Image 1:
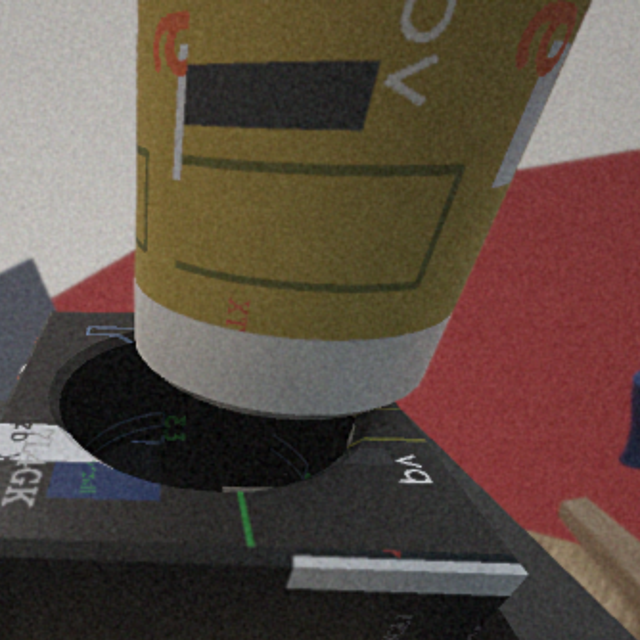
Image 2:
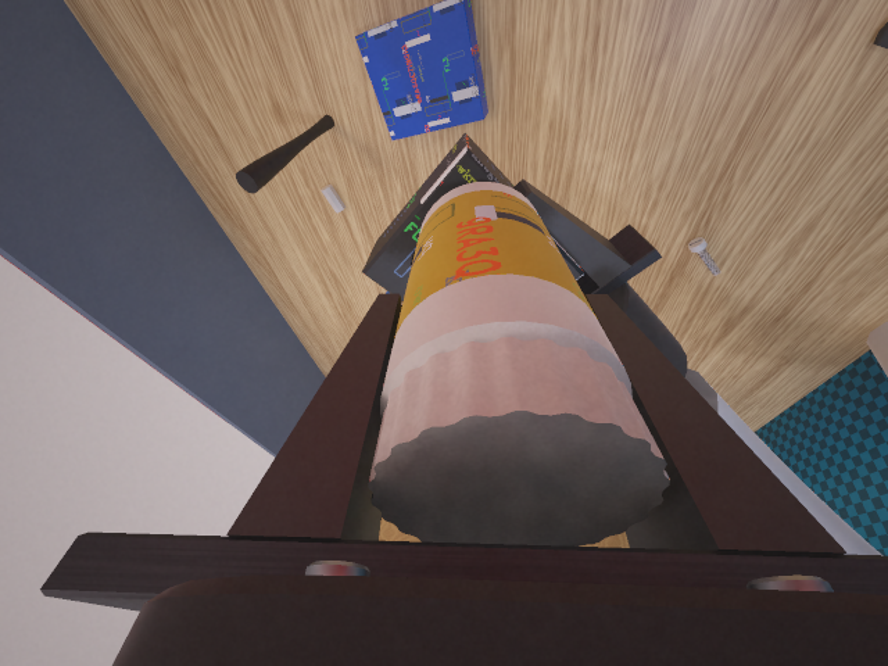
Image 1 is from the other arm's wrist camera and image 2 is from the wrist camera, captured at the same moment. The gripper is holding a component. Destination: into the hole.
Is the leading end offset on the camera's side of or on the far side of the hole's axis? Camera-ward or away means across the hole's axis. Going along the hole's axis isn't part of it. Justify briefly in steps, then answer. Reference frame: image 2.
Image 2: leading end at (479, 244), hole at (471, 272)
Image 1: leading end at (269, 351), hole at (203, 387)
Let g be the gap along the axis, d the offset away from image 2's camera, and s the offset to the right in image 2
s ≈ 3.9 mm
In image 2 it looks -9.2 mm out along the axis: 0.47 g + 0.88 d - 0.03 s = -9.2
In image 1 it looks 6.3 mm out along the axis: 0.87 g - 0.42 d - 0.26 s = 6.3
Solving: g = 2.7 mm, d = -11.8 mm
=> Camera's side
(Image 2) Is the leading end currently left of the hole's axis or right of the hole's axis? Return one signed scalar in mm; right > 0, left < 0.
3.9
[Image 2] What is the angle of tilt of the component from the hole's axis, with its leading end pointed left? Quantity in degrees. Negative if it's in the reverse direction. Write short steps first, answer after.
Leading end at (479, 244)
50 mm back along its center line: (491, 335)
If it were straight, that would be at (491, 335)
The difference has a component of 0.0 px left
At about 4.45 px/mm, that's 0.0 / 4.45 = 0.0 mm
Its rear end leans asin(0.0 / 50) = 0° that way
=> 0
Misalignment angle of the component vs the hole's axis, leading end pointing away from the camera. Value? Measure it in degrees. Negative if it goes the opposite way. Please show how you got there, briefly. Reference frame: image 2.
If it were straight, the component would be seen about 24° from end-on
It's seen about 24° from end-on
Its rear end leans 24 - 24 = 0°
=> 0
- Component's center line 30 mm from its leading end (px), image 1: (319, 109)
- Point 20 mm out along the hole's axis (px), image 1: (219, 243)
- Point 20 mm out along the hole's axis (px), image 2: (473, 301)
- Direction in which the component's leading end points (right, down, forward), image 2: [0.03, -0.62, 0.78]
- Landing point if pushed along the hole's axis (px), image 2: (479, 241)
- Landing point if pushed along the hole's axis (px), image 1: (266, 368)
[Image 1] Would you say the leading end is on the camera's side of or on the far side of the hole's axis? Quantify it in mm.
Far side, 8.7 mm
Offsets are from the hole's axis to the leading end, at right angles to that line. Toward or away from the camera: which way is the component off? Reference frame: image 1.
Away from the camera
